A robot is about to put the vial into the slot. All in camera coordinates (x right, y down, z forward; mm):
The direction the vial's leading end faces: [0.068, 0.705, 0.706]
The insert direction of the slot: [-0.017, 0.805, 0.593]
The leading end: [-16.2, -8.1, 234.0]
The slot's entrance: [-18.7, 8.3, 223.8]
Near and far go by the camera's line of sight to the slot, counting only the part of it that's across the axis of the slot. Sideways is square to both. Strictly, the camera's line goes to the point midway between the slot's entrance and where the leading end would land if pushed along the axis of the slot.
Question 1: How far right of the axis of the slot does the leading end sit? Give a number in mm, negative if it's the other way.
3.8
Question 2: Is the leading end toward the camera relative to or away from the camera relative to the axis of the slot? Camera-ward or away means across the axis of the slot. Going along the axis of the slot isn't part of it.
away
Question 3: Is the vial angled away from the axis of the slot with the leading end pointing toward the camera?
no
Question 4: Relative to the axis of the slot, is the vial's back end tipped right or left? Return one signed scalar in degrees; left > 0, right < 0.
6
